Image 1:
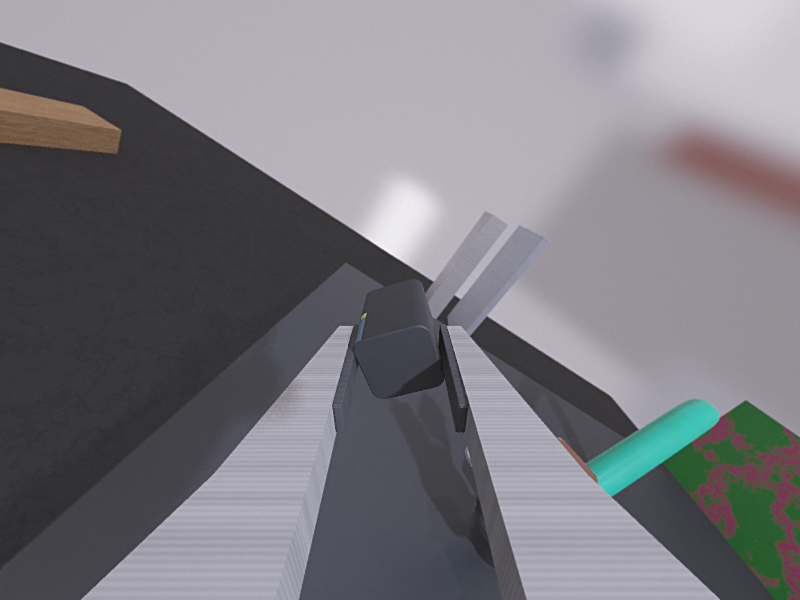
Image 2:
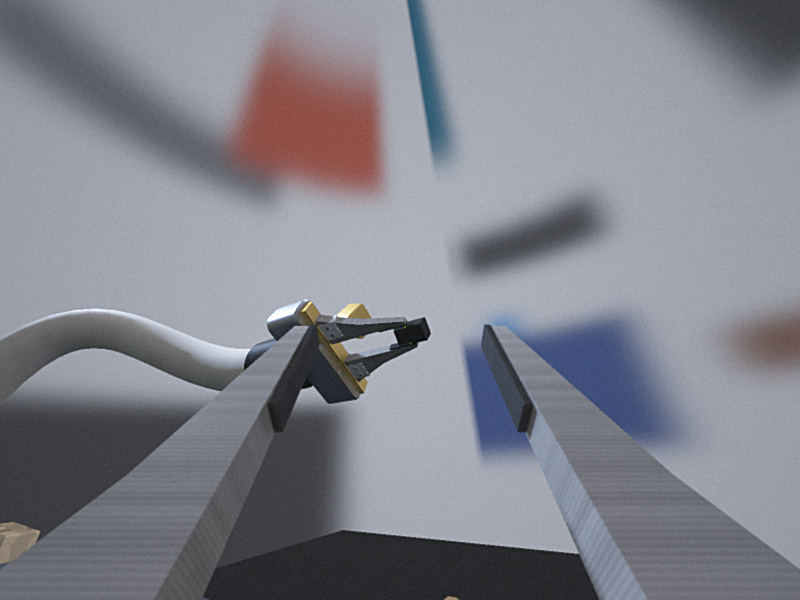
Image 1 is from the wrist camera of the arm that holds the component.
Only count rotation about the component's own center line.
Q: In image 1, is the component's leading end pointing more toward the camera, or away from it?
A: away
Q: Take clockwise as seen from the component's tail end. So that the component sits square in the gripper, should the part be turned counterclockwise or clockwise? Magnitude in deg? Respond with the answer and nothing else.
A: clockwise, 17°
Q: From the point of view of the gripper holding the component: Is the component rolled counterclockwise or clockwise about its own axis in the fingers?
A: counterclockwise
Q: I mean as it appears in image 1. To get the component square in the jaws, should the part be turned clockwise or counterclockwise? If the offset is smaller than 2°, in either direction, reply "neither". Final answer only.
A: clockwise
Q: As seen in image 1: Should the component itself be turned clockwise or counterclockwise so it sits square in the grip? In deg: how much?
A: clockwise, 17°
